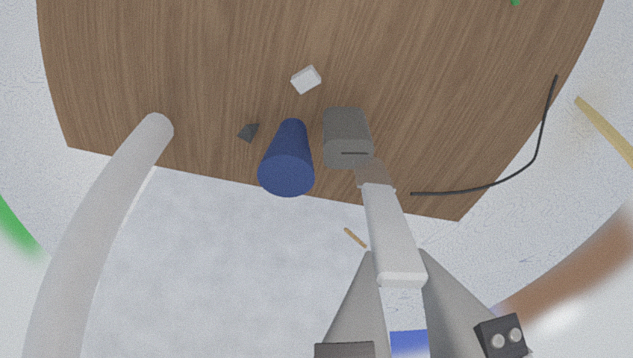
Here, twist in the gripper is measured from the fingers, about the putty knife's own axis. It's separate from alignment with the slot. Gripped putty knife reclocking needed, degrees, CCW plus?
+5°
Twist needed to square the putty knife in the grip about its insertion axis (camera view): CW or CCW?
CCW
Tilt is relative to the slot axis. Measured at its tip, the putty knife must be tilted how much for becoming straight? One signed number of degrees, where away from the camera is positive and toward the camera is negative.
-22°
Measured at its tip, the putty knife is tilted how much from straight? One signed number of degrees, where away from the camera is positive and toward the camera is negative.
+22°
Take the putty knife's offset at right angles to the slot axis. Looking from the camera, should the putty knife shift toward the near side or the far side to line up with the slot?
Far side
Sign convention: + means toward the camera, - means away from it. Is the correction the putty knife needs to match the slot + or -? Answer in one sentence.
The correction is -.
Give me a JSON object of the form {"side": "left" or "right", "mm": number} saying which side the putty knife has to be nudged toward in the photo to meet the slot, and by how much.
{"side": "left", "mm": 10}
